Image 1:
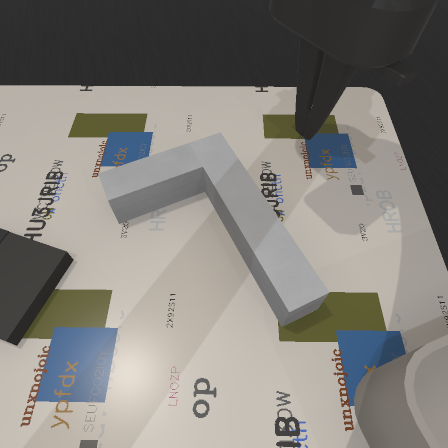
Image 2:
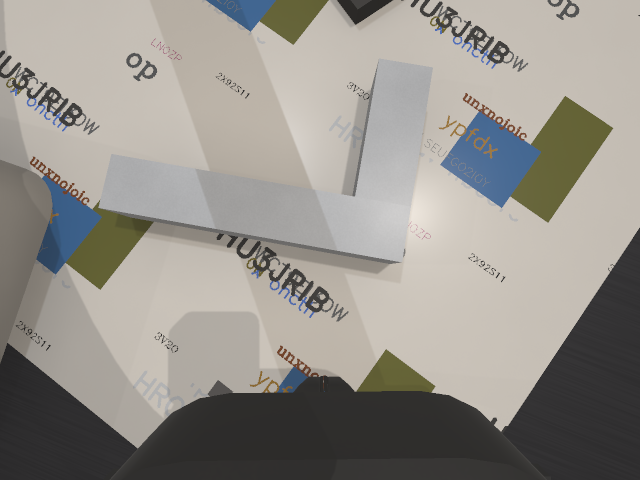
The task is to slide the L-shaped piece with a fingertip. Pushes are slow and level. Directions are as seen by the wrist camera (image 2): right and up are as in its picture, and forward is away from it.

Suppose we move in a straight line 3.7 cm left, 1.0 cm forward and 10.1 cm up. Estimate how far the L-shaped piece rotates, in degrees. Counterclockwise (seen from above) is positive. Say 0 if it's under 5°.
-24

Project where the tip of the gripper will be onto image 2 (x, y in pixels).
(245, 162)

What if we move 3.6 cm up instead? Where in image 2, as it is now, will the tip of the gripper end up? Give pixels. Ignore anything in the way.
(323, 301)

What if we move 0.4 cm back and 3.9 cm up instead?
(323, 295)

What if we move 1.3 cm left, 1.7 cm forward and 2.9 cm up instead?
(297, 307)
